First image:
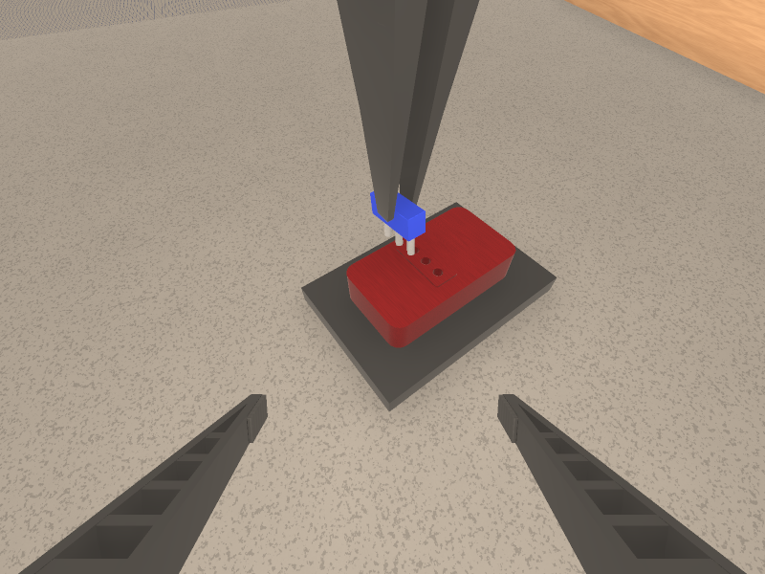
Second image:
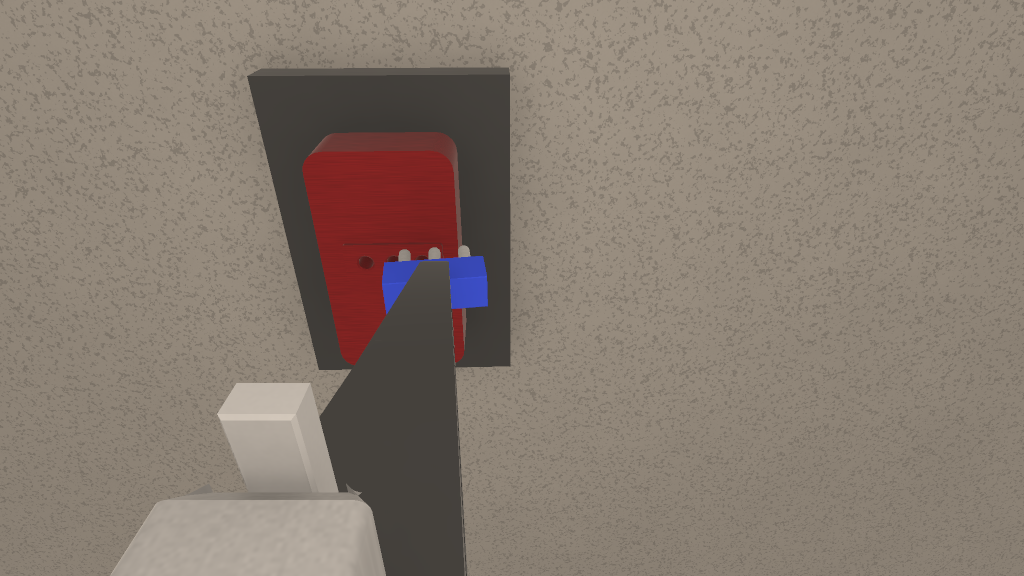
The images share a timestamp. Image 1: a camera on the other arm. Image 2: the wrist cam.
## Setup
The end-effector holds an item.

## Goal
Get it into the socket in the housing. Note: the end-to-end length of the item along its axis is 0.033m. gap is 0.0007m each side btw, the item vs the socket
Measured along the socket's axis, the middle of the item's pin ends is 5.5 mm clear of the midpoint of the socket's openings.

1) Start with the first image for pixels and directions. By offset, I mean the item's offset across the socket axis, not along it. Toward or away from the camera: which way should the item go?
Toward the camera
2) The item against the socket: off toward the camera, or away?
away
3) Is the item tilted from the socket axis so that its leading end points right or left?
Right
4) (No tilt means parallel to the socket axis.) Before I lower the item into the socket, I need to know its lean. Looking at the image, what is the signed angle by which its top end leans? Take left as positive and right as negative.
4.3°
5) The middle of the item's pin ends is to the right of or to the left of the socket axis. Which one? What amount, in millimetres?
18.0 mm left
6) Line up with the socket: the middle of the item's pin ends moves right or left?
Right
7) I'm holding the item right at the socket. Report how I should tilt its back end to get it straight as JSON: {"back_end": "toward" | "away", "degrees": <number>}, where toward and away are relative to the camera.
{"back_end": "toward", "degrees": 4.7}
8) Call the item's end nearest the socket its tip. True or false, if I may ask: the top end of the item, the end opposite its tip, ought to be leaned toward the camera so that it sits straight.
True
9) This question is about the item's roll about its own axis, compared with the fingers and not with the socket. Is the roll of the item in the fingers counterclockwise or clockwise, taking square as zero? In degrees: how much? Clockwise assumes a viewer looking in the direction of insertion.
0.0°
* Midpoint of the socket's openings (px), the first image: x=425, y=260
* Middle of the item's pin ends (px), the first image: x=399, y=243
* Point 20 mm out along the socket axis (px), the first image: x=428, y=238
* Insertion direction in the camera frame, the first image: [0.02, 0.60, 0.80]
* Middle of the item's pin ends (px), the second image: x=434, y=252
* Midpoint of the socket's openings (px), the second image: x=394, y=263
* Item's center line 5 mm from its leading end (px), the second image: x=434, y=258
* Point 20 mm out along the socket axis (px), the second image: x=386, y=288
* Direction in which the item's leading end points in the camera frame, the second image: [-0.14, -0.53, 0.84]
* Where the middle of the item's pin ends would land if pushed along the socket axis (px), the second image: x=435, y=246
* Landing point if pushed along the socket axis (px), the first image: x=399, y=249
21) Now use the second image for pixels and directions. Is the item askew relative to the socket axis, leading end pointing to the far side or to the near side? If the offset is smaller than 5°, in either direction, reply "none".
none
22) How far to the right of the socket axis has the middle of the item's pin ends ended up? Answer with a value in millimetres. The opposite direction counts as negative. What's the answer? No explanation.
15.0
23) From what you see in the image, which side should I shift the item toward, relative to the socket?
The left
